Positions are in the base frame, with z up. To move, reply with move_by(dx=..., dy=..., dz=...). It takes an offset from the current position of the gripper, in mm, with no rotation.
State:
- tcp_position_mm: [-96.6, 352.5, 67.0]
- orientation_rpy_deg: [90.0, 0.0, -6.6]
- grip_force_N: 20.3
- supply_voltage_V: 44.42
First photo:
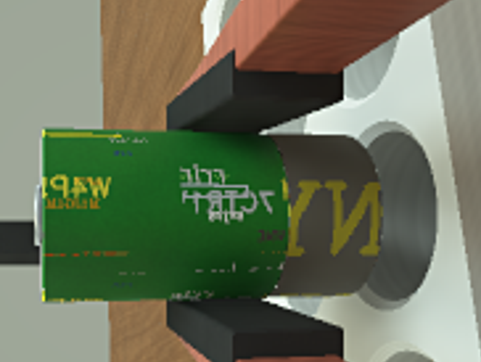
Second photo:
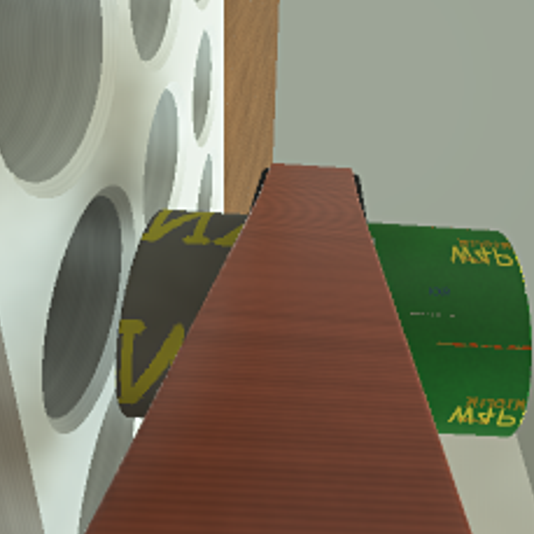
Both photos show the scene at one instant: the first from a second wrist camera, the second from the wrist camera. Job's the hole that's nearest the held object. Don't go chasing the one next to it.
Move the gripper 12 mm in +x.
move_by(dx=12.0, dy=0.0, dz=0.0)
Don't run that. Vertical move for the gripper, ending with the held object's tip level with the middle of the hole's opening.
move_by(dx=0.0, dy=0.0, dz=-8.9)
